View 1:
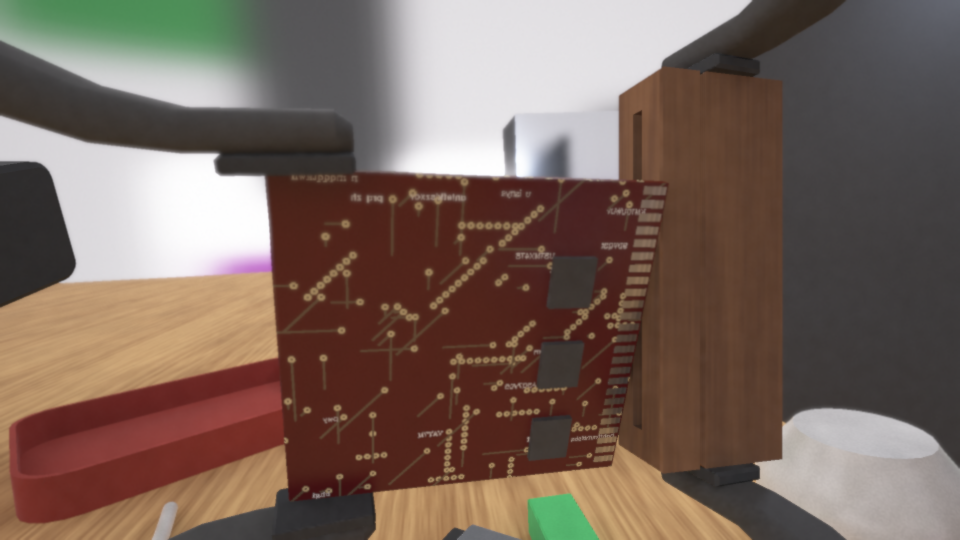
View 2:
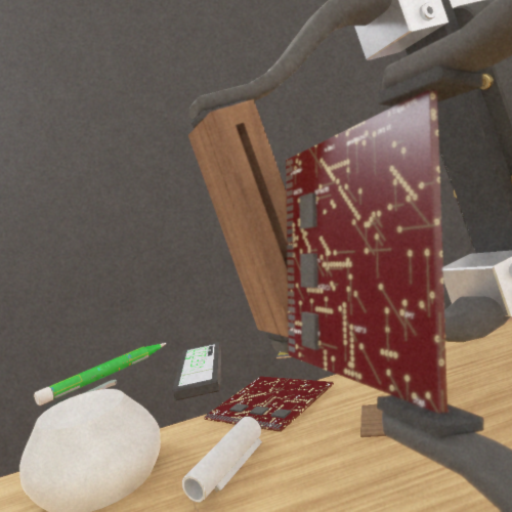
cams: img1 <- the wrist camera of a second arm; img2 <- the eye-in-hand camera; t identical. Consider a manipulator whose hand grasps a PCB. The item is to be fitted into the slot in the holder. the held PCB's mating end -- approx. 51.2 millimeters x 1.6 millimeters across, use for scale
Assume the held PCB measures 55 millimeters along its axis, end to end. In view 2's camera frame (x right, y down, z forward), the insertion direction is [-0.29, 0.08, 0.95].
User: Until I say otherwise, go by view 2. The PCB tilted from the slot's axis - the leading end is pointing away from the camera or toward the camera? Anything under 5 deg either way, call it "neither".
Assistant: neither
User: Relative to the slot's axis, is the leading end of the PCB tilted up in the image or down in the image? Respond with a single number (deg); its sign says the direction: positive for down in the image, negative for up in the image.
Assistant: -1
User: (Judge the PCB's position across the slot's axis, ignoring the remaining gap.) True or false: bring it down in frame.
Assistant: False
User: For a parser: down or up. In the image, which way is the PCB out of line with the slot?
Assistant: down
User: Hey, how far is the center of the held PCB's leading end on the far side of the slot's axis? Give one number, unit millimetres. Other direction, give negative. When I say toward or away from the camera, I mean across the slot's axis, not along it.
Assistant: 2.4
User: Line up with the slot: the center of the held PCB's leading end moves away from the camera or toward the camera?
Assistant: Toward
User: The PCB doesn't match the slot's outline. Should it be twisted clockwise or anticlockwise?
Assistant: anticlockwise
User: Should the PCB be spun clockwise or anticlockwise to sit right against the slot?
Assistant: anticlockwise
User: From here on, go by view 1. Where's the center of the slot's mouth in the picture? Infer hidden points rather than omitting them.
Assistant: [637, 269]
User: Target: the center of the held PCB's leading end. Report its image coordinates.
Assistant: [635, 337]
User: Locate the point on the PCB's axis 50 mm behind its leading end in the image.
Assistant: [316, 351]
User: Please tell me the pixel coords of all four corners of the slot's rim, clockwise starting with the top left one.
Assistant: [633, 114], [641, 109], [641, 430], [633, 425]
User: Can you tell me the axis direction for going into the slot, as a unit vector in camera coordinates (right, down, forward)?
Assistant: [0.97, 0.00, 0.25]
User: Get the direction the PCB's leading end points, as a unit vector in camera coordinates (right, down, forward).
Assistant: [0.97, -0.01, 0.23]
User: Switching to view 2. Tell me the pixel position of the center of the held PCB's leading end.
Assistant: [289, 256]
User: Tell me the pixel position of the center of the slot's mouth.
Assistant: [273, 217]
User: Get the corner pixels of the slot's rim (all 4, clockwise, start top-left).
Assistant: [235, 124], [243, 122], [310, 308], [302, 312]
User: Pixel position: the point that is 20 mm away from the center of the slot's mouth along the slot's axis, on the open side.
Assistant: [310, 207]
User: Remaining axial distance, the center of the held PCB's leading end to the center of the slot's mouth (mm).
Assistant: 0.6 mm
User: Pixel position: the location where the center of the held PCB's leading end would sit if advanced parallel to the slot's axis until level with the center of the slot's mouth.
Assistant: [288, 256]
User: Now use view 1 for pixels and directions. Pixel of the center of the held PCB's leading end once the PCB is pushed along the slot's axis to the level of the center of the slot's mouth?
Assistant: [638, 337]
